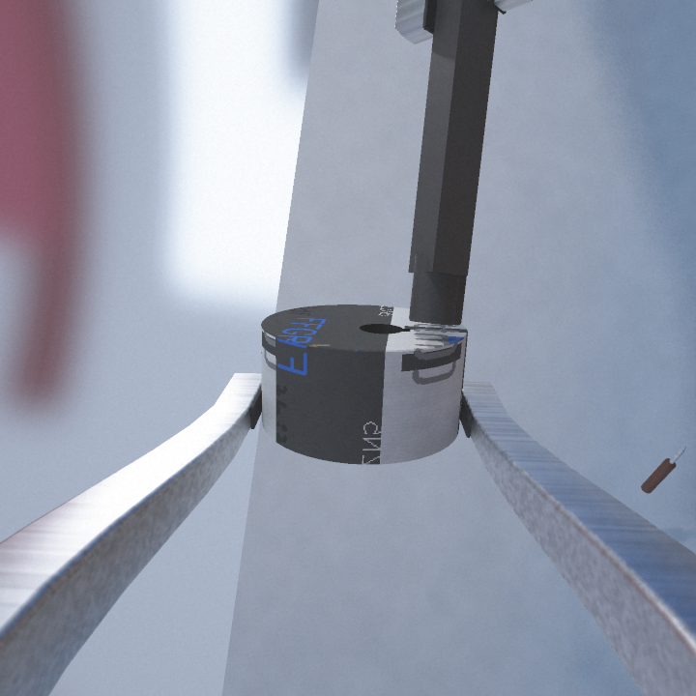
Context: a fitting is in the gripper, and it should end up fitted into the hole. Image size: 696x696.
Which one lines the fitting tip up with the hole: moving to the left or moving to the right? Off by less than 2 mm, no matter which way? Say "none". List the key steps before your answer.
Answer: Tip at [431, 322], hole at [381, 328]
Gap along the axis ≈ 2.5 mm
Pushed straight in, it lands at [430, 336]
Its miss has a component of 49.1 px to the right
Scale that way ≈ 5.6 px/mm
Offset = 49.1 / 5.6 = 8.8 mm
Final answer: left
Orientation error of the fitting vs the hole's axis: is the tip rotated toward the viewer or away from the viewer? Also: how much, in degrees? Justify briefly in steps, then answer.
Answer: If it were straight, the fitting would be seen about 78° from end-on
It's seen about 88° from end-on
Its tail end leans 88 - 78 = 10° away from the viewer, so its tip points toward the viewer
Final answer: 10° toward
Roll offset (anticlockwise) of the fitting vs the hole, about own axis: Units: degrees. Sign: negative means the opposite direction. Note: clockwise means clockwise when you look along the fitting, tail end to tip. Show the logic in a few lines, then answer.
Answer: Across its tip, its midline runs from [406, 320] to [455, 324]
Matched to the hole, that would run from [405, 320] to [457, 325]
So it's rolled about 21° anticlockwise
Final answer: 21
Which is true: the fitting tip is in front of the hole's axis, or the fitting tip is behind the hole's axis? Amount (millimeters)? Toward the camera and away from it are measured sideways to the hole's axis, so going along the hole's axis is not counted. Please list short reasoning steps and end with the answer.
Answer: Tip at [431, 322], hole at [381, 328]
Gap along the axis ≈ 2.5 mm
Pushed straight in, it lands at [430, 336]
Its miss has a component of 5.4 px toward the viewer
Scale that way ≈ 1.28 px/mm
Offset = 5.4 / 1.28 = 4.2 mm
Final answer: 4.2 mm in front
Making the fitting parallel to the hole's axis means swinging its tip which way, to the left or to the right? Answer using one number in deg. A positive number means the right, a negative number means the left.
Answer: 3
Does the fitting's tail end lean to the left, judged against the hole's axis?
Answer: no
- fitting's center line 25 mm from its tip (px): [447, 175]
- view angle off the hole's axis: 77°
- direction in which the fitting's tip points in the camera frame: [-0.09, 0.99, 0.10]
